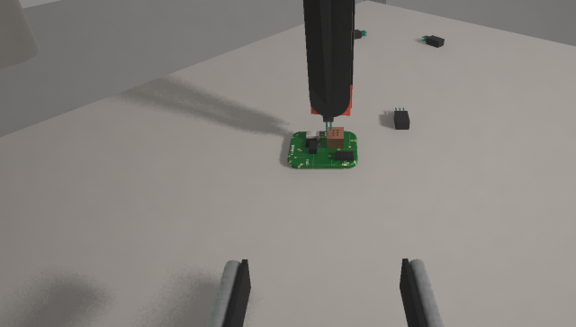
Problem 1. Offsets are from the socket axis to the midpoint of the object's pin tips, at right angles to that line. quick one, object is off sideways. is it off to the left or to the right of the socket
to the left
